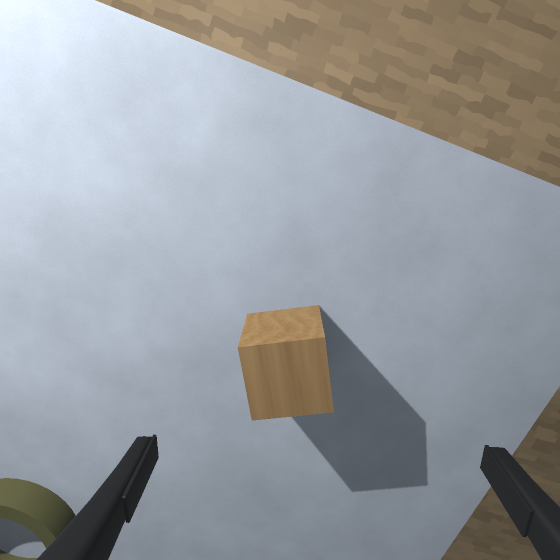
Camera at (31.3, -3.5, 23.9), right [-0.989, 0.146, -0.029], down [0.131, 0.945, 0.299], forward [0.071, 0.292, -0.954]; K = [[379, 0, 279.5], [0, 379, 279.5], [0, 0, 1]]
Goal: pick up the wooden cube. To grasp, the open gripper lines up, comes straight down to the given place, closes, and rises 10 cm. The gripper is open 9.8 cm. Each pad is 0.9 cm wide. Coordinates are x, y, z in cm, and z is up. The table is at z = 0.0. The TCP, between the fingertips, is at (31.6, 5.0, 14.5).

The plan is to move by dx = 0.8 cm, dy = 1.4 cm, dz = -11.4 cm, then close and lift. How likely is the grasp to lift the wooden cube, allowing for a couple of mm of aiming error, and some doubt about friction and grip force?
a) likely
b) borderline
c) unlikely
a
